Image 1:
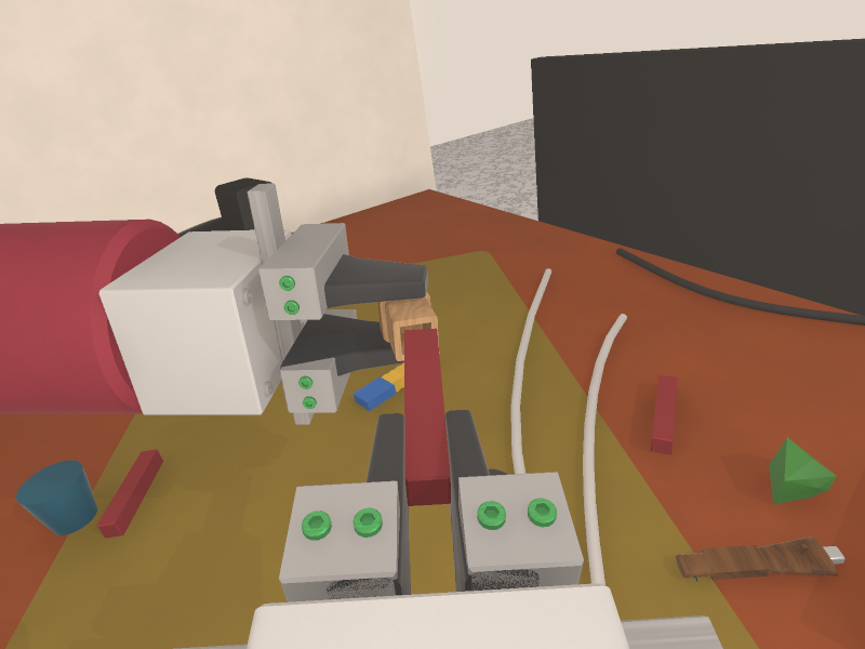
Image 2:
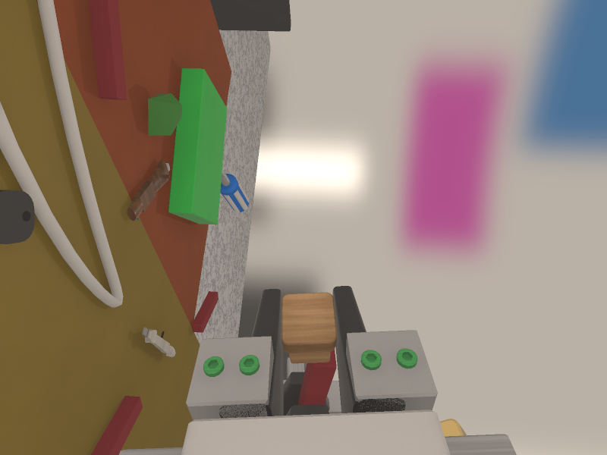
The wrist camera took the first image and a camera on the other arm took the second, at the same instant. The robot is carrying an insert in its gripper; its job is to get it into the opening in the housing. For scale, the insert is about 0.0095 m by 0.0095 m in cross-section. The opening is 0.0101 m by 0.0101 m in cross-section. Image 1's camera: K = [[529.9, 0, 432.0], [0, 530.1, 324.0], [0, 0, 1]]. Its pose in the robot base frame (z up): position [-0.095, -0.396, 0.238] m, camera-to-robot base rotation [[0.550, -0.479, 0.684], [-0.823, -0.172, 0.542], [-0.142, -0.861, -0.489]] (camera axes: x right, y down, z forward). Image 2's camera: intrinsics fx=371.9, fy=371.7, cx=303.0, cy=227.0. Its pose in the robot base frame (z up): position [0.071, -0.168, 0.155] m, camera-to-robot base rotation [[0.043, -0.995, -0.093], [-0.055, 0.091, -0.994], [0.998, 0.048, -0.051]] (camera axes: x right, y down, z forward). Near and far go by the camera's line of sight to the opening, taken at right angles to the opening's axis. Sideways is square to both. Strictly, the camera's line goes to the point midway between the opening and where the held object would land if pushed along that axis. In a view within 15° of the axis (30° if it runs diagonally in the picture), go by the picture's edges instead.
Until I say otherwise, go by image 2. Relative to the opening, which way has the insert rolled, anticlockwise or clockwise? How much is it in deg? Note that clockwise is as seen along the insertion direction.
0°
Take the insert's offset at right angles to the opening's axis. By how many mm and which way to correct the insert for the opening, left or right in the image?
5.5 mm left
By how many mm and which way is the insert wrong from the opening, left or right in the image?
5.5 mm right
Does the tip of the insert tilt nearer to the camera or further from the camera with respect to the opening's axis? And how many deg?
12° further
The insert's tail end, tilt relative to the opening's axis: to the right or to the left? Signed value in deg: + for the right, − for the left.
-8
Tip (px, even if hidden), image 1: [421, 341]
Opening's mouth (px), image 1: [416, 338]
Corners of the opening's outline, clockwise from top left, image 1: [399, 327], [431, 322], [432, 350], [402, 355]
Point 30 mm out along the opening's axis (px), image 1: [440, 390]
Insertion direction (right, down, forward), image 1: [-0.24, -0.44, 0.87]
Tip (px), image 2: [323, 355]
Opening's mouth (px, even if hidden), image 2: [309, 343]
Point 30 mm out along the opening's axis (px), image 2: [310, 367]
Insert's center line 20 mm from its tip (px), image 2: [317, 379]
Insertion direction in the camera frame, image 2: [-0.03, -0.60, -0.80]
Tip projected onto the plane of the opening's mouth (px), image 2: [324, 344]
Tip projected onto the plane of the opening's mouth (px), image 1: [412, 323]
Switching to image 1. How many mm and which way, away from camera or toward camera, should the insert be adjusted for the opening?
5.5 mm away from the camera.
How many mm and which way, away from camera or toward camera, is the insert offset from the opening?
5.5 mm toward the camera.
